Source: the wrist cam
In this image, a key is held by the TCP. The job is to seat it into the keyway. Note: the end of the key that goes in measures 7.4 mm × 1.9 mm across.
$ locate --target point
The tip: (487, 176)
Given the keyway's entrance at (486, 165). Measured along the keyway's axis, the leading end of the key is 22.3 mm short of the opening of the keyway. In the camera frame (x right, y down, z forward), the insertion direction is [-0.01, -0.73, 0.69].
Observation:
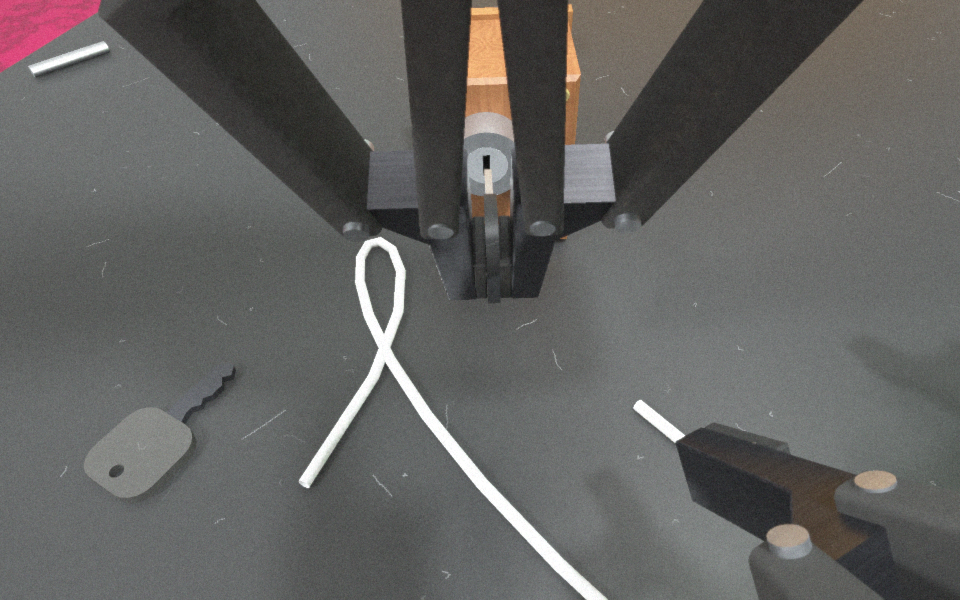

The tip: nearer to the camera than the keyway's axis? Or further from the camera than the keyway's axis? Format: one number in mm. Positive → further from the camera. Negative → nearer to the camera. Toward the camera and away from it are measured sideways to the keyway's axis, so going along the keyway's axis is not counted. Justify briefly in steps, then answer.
Tip at (487, 176), keyway at (486, 165)
Gap along the axis ≈ 22.3 mm
Pushed straight in, it lands at (486, 131)
Its miss has a component of 34.6 px nearer to the camera
Scale that way ≈ 2.81 px/mm
Offset = 34.6 / 2.81 = 12.3 mm
So: -12.3
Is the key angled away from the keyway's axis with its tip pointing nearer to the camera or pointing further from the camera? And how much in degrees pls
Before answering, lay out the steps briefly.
If it were straight, the key would be seen about 36° from end-on
It's seen about 30° from end-on
Its rear end leans 36 - 30 = 6° nearer to the camera, so its tip points further from the camera
So: Further, 6°
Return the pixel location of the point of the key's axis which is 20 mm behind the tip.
(490, 217)
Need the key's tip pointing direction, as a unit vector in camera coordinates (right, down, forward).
[-0.02, -0.65, 0.76]
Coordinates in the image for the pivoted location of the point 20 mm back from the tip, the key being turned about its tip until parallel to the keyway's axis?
(489, 223)
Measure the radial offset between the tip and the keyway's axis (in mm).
12.3 mm
